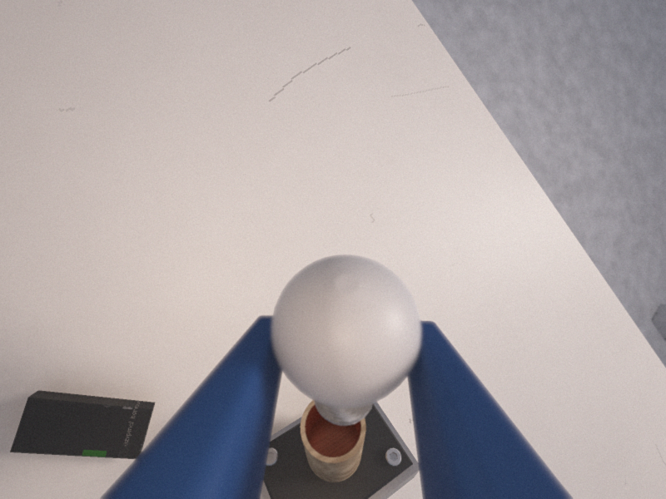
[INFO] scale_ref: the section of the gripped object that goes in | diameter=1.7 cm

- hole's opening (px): (333, 425)
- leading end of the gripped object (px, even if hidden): (343, 394)
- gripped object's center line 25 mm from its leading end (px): (344, 352)
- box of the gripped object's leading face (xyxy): [315, 367, 371, 423]
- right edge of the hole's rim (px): (361, 425)
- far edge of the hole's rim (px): (333, 396)
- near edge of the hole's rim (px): (333, 457)
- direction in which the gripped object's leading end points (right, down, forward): [0.01, 0.68, 0.73]
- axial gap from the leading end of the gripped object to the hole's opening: 26 mm
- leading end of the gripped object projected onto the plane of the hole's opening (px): (342, 423)
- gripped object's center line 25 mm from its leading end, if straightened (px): (344, 352)
